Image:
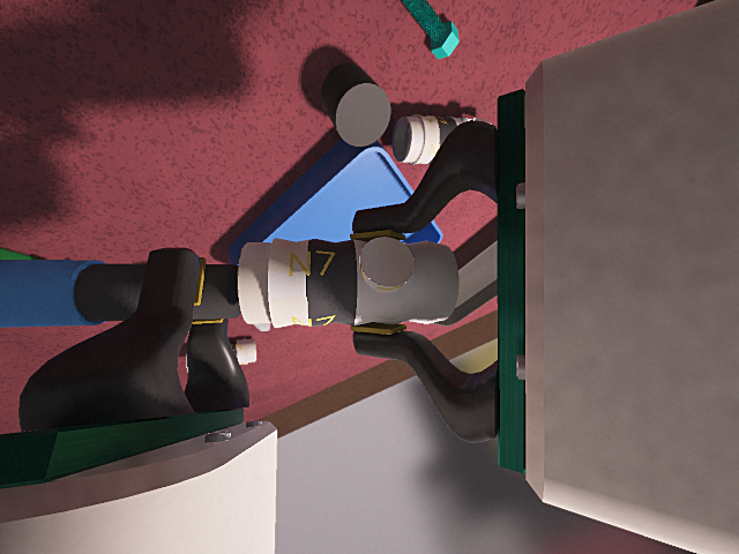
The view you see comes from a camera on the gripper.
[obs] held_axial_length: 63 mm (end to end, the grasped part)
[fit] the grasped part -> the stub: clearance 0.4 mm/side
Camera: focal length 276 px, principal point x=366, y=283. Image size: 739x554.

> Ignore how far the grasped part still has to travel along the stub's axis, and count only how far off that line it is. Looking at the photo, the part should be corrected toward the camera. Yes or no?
No

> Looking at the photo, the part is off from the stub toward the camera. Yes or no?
Yes

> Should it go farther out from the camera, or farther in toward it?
Farther out from the camera, 5 mm.

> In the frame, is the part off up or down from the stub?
up

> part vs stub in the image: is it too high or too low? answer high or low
high
